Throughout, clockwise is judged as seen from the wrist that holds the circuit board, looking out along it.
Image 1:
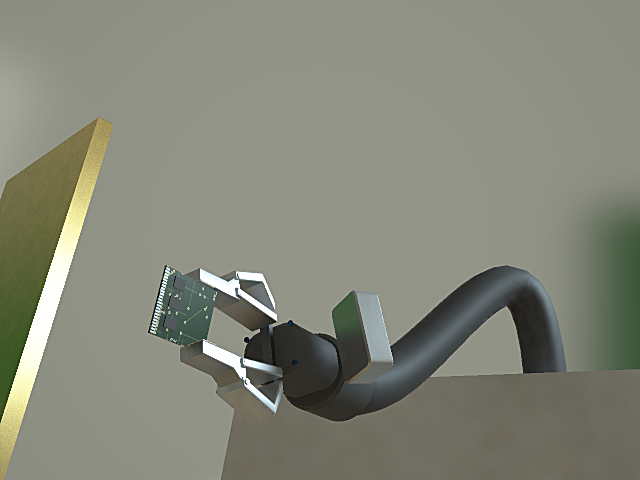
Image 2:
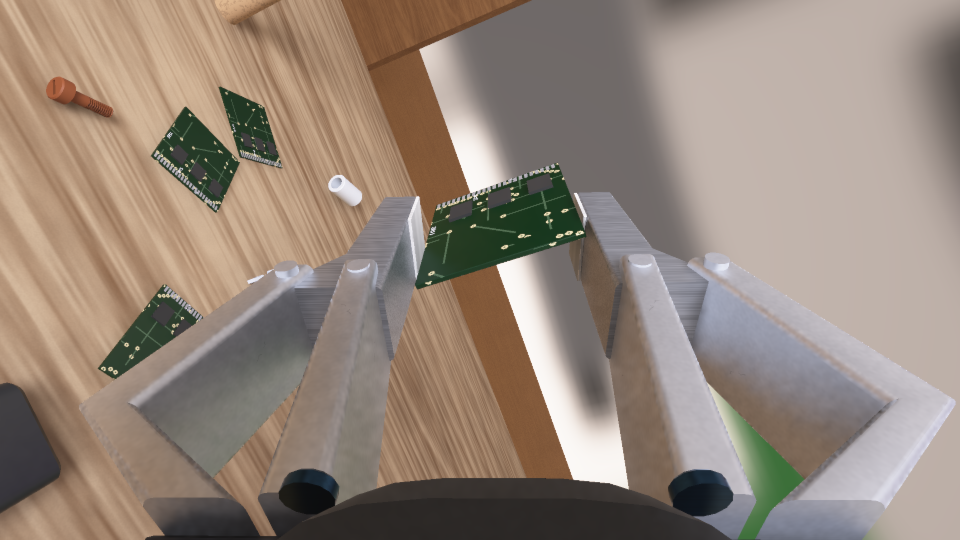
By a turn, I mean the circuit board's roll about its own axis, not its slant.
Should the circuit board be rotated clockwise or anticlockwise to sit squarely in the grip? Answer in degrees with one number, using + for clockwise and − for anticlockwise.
+19
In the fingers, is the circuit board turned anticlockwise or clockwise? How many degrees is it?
anticlockwise, 19 deg
